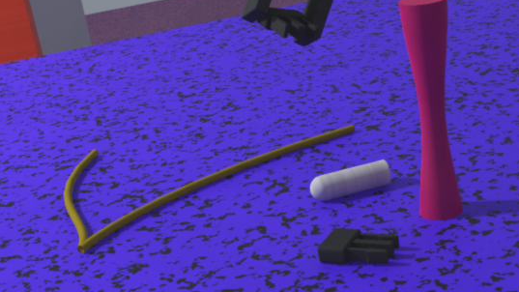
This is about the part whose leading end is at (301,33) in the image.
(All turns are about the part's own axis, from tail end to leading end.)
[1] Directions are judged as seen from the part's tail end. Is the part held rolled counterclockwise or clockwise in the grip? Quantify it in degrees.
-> 16° clockwise
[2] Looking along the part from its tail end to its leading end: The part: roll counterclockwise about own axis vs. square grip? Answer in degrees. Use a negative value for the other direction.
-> -16
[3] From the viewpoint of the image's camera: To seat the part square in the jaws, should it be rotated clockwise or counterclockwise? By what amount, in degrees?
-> 16° clockwise
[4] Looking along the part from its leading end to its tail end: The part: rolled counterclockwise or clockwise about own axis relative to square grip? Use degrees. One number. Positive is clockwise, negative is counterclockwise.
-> -16
